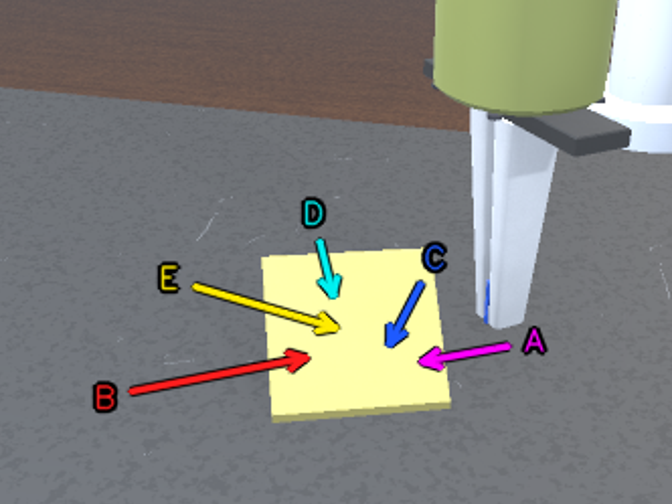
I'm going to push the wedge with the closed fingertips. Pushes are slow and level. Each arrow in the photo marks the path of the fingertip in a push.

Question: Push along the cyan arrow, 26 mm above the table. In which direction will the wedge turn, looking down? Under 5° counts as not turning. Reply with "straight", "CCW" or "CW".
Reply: CCW
